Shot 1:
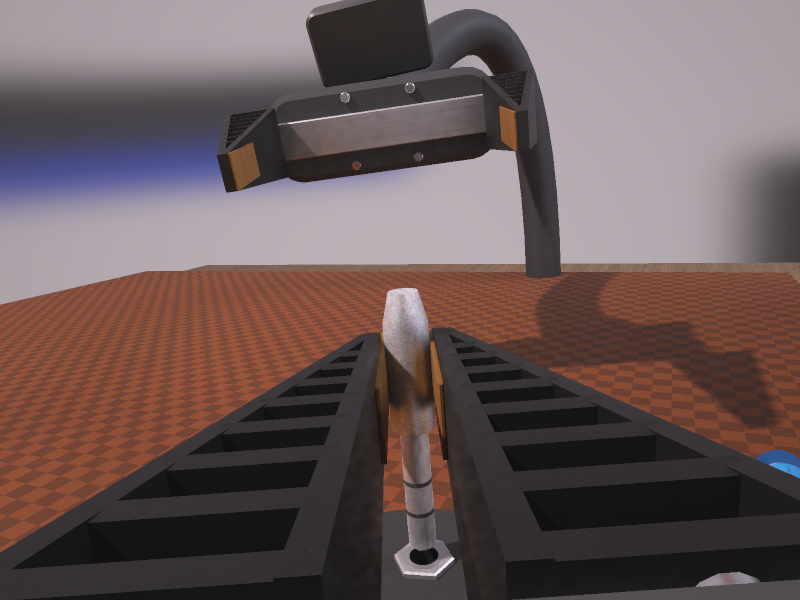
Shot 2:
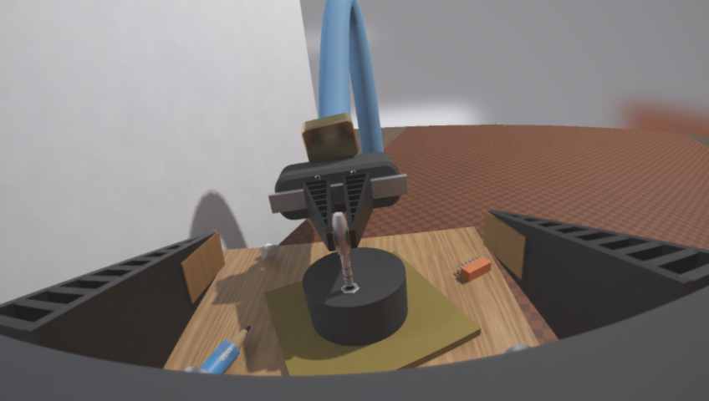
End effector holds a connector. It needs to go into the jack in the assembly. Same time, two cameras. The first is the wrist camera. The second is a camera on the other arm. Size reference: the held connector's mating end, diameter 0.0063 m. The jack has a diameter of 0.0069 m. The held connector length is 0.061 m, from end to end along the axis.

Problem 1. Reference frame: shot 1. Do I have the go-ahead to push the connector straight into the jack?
Yes. It's lined up and straight, so guide it straight in.
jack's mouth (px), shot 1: (423, 555)
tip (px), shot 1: (423, 544)
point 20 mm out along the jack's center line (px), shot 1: (417, 478)
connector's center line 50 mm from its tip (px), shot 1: (406, 339)
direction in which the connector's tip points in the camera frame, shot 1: [0.08, 0.97, 0.22]
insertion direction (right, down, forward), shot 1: [0.08, 0.97, 0.22]
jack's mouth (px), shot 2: (349, 287)
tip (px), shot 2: (349, 285)
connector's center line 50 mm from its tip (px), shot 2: (340, 227)
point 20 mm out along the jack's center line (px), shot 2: (346, 266)
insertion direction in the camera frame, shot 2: [0.13, 0.92, 0.38]
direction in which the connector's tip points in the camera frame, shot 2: [0.13, 0.92, 0.38]
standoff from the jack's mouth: 2.7 mm
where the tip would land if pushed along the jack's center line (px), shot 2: (349, 287)
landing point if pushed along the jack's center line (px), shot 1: (423, 554)
